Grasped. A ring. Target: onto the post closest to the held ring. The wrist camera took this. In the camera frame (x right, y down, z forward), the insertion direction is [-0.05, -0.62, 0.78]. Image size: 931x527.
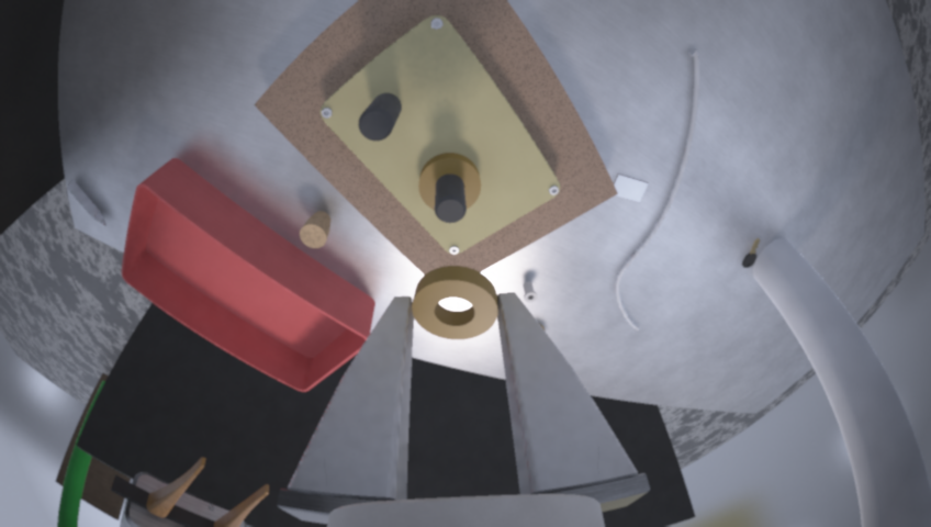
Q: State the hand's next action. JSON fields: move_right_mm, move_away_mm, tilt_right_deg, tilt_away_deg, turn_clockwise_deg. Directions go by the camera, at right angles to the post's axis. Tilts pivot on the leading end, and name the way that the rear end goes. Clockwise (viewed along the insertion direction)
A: {"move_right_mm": -1.2, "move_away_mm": -16.3, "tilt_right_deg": 5, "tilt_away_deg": 0, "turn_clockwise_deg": 0}
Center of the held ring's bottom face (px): (455, 297)
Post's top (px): (450, 211)
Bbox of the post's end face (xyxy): [437, 199, 463, 222]
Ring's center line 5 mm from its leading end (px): (455, 305)
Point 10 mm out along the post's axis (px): (450, 221)
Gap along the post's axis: 44.8 mm
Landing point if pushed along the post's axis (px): (453, 237)
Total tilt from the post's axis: 5°
